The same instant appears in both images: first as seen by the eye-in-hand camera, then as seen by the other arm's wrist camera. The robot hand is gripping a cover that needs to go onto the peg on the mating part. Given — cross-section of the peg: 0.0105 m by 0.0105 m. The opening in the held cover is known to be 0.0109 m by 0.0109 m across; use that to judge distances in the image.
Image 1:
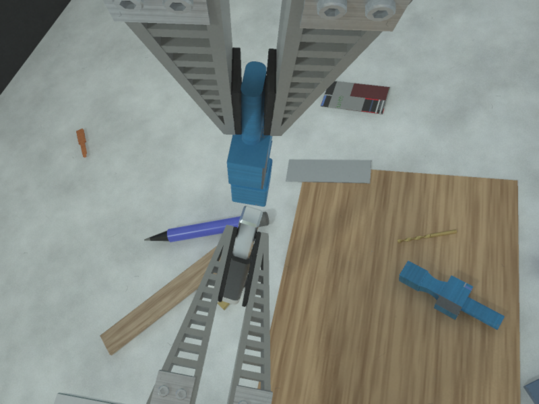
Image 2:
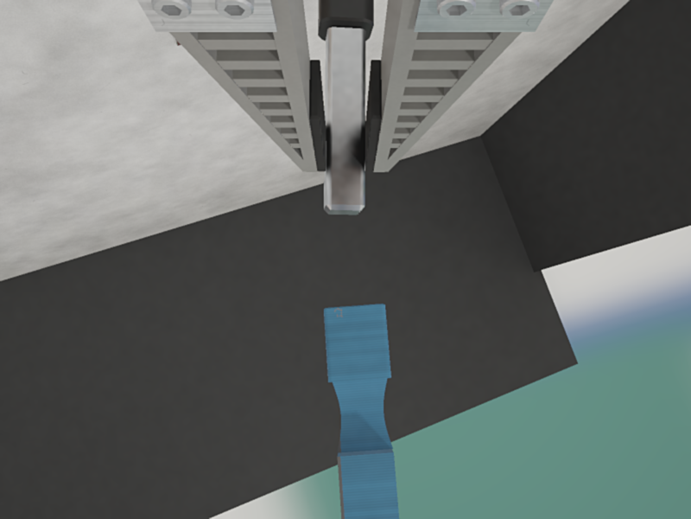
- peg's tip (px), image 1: (251, 215)
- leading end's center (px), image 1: (251, 188)
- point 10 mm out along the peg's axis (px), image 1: (253, 206)
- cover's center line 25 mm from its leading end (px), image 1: (251, 165)
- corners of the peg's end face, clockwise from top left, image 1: (246, 206), (260, 211), (256, 224), (241, 219)
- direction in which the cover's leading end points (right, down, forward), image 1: [-0.04, 0.36, 0.93]
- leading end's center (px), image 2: (354, 309)
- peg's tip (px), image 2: (343, 212)
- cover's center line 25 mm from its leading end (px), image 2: (361, 404)
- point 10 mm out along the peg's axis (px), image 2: (343, 249)
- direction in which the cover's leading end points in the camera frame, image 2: [-0.07, -0.98, 0.19]
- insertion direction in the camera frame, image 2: [0.01, -1.00, 0.07]
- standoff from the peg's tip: 25.9 mm
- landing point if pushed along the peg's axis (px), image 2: (355, 212)
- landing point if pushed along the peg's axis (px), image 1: (245, 213)
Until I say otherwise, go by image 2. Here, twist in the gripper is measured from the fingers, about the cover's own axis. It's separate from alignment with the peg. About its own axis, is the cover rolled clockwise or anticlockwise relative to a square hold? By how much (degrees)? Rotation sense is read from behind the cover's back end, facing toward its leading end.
9° clockwise
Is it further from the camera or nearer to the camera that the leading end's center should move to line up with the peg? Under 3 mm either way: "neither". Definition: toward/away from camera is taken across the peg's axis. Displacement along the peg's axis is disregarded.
neither
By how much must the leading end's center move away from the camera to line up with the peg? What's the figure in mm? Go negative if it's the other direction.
-0.6
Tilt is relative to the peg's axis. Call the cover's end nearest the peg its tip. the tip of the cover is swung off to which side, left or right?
left
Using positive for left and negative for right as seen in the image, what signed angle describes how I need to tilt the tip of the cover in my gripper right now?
-5°
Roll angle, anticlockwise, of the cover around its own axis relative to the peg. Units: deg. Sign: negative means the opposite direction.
7
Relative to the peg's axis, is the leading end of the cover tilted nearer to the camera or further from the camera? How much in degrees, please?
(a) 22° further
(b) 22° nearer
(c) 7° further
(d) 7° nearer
c
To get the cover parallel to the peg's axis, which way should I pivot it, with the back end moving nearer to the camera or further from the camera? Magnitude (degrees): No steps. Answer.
7° further
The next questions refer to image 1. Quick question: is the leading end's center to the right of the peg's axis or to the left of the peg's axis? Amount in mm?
3.0 mm left
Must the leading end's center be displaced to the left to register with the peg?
no
